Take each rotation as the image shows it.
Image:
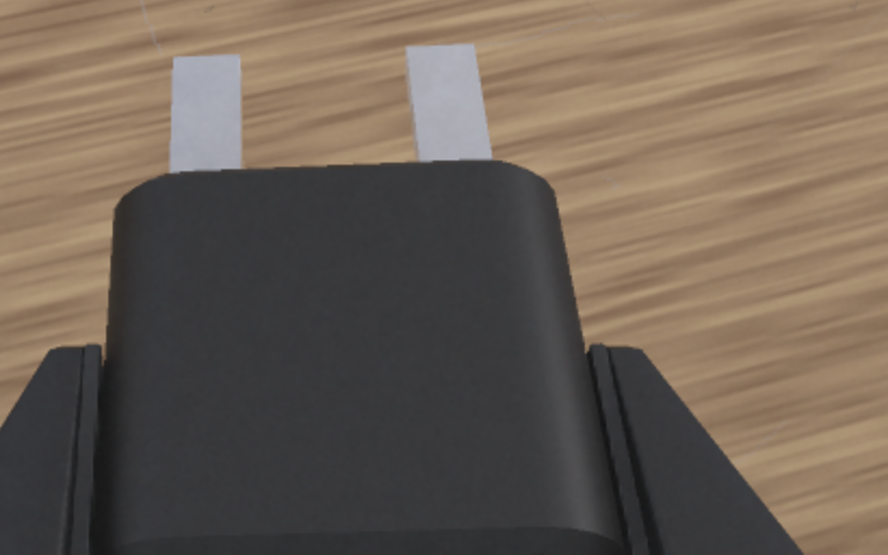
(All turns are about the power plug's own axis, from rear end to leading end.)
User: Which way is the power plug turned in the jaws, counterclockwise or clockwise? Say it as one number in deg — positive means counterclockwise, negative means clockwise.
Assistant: 4
